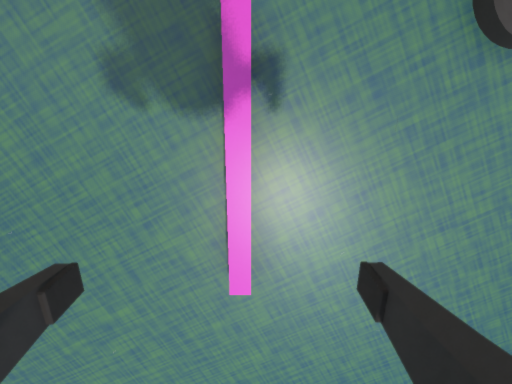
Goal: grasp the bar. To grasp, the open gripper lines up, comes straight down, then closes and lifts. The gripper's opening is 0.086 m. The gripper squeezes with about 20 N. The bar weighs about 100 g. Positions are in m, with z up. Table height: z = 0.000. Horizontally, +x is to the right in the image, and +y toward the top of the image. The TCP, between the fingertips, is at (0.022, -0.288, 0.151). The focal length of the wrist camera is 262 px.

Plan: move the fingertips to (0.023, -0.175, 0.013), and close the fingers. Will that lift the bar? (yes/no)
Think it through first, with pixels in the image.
Open fingertips: (174, 10) and (300, 11)
Their height above the table: 0.013 m
Way in: clear.
The fingers overlap it by 0.013 m from their tips.
Width at the pads: 0.018 m
Once gripped, the pads press on it head-on.
Weight: about 100 g
Center of mass: (239, 166), 0.108 m horizontally from the middle of where it's gripped
The pads can hold that.
Answer: yes
